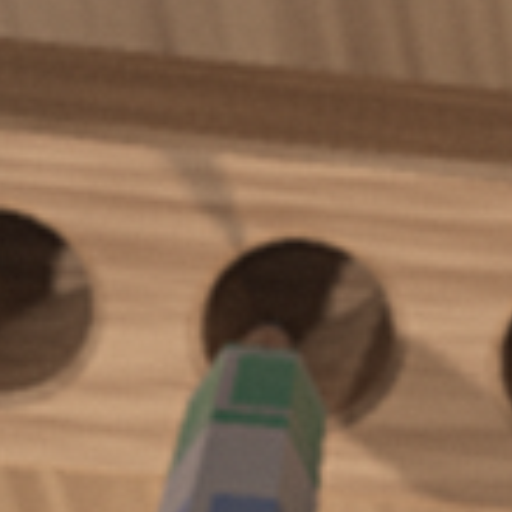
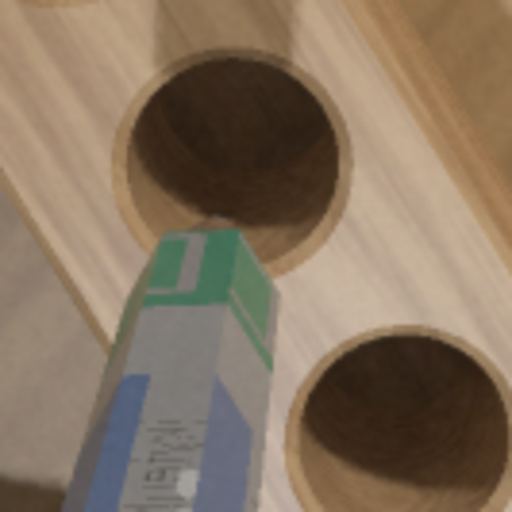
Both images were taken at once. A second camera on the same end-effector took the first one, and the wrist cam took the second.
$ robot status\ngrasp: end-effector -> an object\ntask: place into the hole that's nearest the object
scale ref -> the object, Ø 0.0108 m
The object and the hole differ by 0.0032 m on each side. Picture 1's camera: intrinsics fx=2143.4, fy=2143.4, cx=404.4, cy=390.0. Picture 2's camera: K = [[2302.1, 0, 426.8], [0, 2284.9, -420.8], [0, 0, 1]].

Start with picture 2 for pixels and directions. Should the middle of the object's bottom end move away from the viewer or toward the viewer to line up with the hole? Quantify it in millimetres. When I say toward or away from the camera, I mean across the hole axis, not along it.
Toward, 3.0 mm

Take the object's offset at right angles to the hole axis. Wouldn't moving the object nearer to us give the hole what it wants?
Yes

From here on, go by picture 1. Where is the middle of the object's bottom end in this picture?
(272, 326)

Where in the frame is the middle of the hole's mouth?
(296, 335)

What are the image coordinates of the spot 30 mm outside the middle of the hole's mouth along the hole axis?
(277, 464)

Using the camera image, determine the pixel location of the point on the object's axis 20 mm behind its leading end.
(257, 408)

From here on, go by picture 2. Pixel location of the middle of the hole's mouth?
(232, 167)

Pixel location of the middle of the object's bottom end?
(219, 219)

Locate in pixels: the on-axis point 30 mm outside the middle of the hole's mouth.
(209, 282)

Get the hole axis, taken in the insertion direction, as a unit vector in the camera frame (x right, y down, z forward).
[-0.03, -0.01, 1.00]

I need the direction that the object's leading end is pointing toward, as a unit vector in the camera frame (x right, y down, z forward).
[-0.03, -0.01, 1.00]

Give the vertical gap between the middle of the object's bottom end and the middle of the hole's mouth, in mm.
4.6 mm

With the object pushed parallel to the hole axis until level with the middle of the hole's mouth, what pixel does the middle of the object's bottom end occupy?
(222, 203)

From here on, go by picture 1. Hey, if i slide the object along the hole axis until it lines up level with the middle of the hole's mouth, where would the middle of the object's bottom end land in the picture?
(275, 309)
